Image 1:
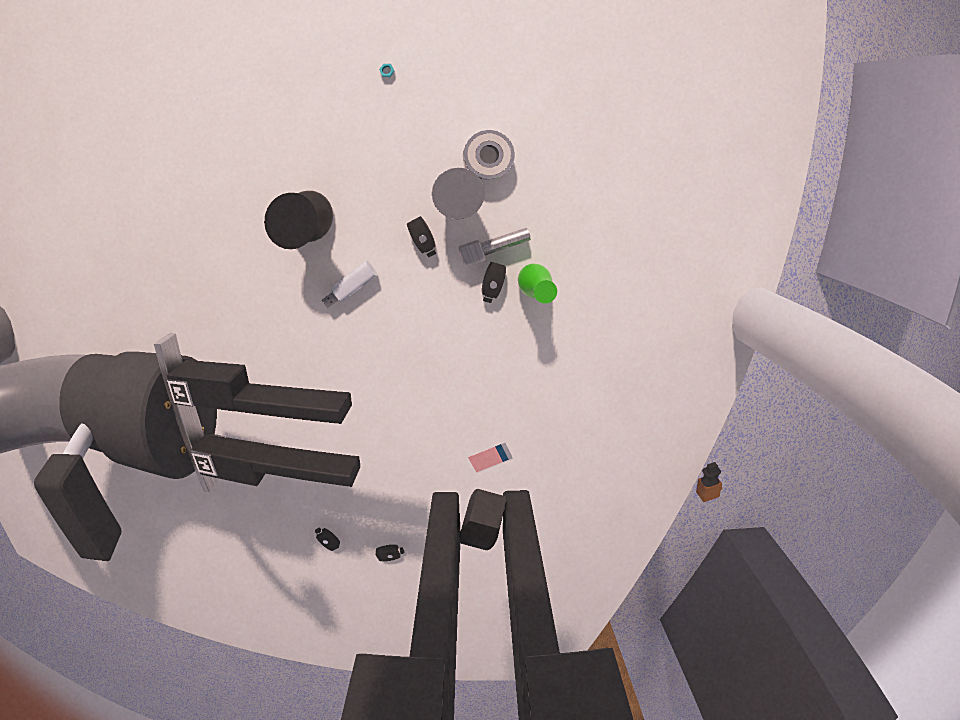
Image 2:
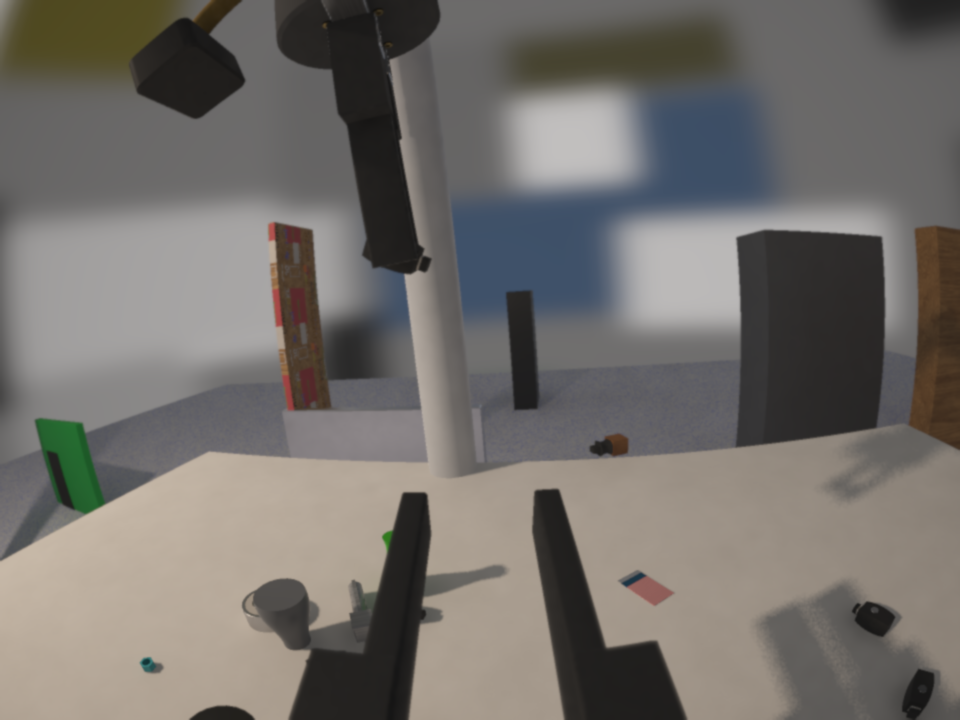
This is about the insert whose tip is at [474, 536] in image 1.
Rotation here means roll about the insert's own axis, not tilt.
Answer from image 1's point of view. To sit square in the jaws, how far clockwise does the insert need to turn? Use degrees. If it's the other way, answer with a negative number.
-15

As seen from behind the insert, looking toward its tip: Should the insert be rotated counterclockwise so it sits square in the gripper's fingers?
yes

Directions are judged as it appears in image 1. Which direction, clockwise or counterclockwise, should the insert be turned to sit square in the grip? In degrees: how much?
counterclockwise, 15°

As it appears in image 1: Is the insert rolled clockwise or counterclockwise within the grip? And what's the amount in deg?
clockwise, 15°
